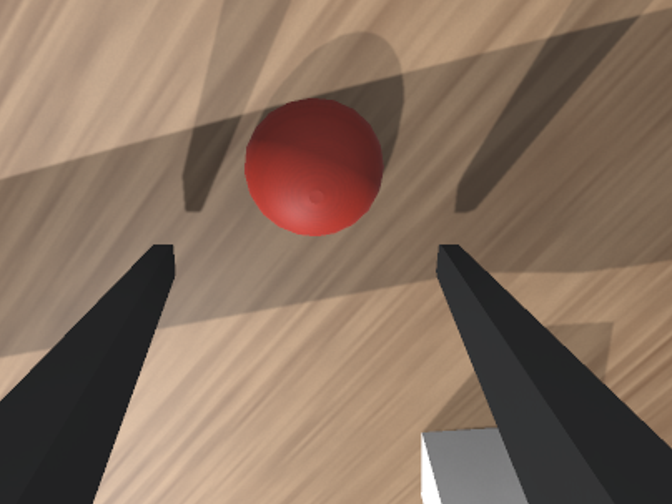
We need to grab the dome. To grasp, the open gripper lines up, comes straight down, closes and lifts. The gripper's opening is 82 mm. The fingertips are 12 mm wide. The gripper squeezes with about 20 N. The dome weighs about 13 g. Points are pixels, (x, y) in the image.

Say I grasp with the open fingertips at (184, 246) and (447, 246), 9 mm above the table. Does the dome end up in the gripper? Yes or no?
No
